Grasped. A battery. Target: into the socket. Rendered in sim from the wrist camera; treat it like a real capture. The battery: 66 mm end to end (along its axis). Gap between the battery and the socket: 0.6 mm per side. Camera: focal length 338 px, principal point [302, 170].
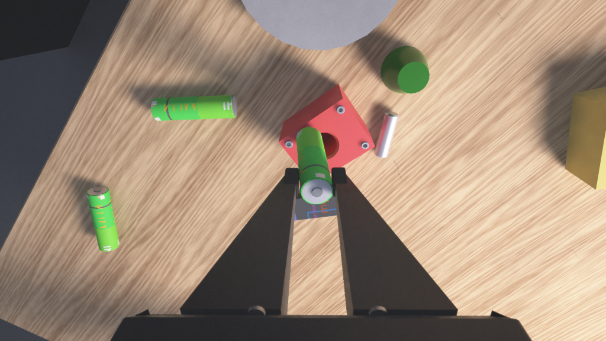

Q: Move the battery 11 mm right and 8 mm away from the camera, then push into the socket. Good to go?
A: Not yet. Tilt the battery's tail end 4° left and 5° toward the camera, pivoting on its tip. Then make that move, and guide it straight in.
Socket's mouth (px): [323, 145]
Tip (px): [308, 138]
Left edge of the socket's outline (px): [310, 146]
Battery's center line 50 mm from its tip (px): [314, 176]
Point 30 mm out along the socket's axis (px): [324, 163]
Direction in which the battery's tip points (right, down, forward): [-0.05, -0.53, 0.85]
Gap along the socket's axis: 4 mm
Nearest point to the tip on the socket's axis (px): [323, 147]
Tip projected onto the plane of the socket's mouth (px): [308, 136]
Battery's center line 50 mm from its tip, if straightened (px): [307, 170]
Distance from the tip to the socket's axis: 13 mm
